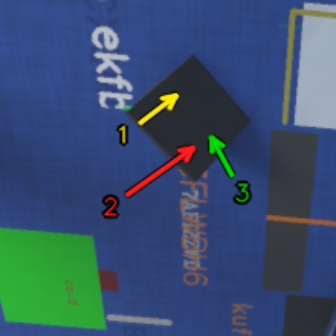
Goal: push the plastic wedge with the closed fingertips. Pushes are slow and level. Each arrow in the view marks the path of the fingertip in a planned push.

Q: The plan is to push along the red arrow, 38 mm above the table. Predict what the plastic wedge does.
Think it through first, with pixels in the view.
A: The push goes from [127, 194] to [192, 148].
In the view, it goes mostly right.
The center of mass is at [190, 117]. Projected to the push's height, it's at [180, 131].
The push's line passes below the center of mass.
Pushing right, below the center of mass, turns it counterclockwise.
Answer: It slides, and turns counterclockwise by about 30° (seen from above).
